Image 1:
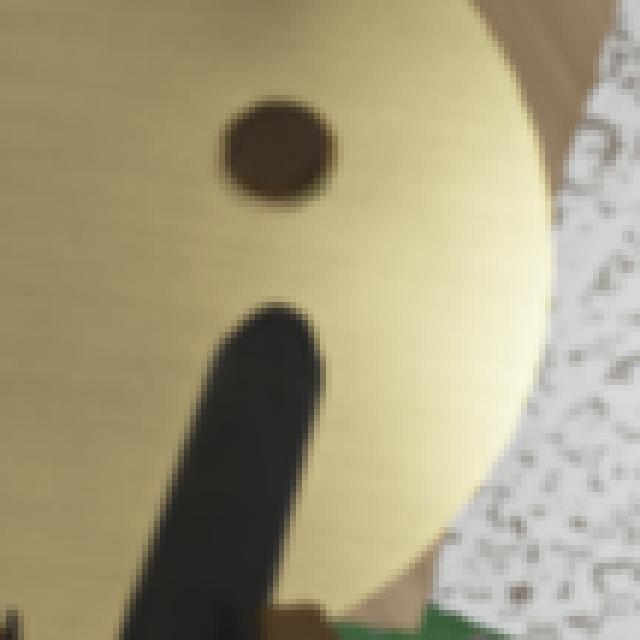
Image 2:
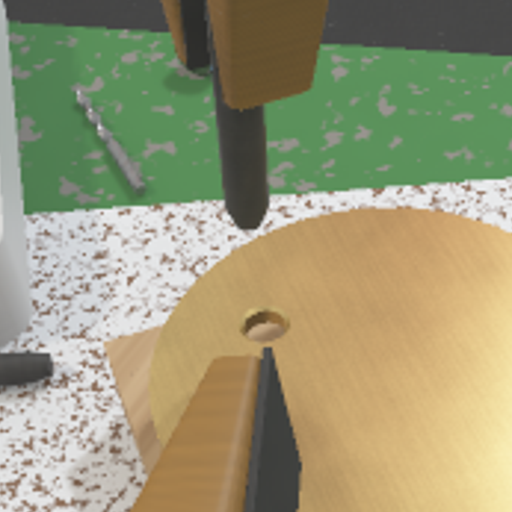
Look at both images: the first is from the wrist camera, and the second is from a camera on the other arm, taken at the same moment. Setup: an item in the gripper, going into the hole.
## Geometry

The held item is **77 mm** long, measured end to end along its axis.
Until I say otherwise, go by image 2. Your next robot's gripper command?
Swing the item's rear end 3.2 deg to the left and 8.1 deg further from the camera, pivoting on its tip. Then push it straight in.
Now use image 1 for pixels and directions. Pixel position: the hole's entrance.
[276, 157]
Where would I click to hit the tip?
[278, 336]
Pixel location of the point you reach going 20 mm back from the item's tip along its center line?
[241, 464]
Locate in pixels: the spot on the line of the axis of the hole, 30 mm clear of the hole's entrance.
[276, 303]
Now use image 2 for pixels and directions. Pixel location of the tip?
[248, 220]
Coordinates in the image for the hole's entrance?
[264, 323]
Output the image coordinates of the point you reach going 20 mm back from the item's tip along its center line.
[243, 161]
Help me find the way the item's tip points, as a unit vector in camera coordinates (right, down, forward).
[-0.09, 0.55, 0.83]
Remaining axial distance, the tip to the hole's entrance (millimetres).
35.5 mm
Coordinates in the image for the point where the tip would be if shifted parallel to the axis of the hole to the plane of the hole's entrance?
[264, 323]
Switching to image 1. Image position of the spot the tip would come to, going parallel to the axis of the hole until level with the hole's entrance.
[278, 158]
